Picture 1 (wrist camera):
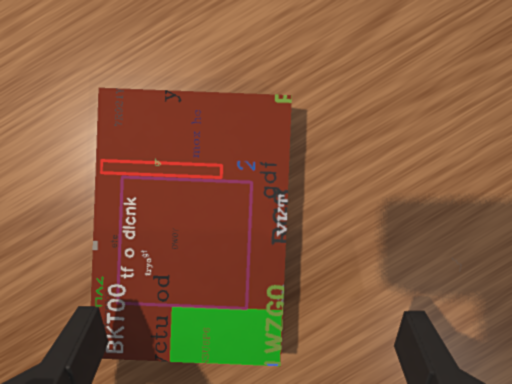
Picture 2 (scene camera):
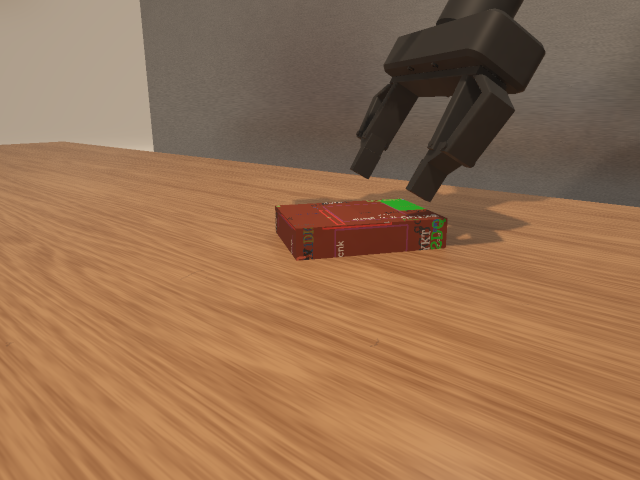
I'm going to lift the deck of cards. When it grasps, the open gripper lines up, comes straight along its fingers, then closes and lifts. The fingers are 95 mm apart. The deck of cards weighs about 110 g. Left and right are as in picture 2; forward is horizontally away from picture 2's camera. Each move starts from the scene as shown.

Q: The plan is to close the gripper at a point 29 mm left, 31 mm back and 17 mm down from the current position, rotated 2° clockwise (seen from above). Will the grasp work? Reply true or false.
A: true

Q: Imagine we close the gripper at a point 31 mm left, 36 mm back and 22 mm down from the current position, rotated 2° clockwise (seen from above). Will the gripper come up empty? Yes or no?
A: No

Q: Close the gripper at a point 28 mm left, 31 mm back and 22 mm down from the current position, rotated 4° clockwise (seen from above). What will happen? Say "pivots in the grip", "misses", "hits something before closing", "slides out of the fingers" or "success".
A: success

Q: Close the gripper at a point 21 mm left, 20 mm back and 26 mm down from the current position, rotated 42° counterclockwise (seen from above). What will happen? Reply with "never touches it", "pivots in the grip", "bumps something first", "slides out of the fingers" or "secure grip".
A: bumps something first

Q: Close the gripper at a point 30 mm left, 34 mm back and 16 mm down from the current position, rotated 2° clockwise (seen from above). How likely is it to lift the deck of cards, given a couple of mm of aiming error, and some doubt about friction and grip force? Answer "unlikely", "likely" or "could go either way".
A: likely

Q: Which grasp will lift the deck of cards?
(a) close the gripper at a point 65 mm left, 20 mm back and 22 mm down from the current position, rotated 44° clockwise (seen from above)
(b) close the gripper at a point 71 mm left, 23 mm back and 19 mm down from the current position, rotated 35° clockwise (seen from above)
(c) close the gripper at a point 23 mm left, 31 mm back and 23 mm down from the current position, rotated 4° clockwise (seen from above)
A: (c)

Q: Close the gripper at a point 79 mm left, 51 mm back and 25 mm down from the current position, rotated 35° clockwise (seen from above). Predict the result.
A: A finger hits the deck of cards on the way in.

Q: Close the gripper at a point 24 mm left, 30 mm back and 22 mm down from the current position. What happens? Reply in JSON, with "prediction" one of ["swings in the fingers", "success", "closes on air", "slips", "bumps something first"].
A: {"prediction": "success"}

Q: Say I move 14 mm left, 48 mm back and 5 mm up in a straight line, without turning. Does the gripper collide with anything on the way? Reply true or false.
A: false

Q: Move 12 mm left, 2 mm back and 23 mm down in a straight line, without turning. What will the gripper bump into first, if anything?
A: The deck of cards
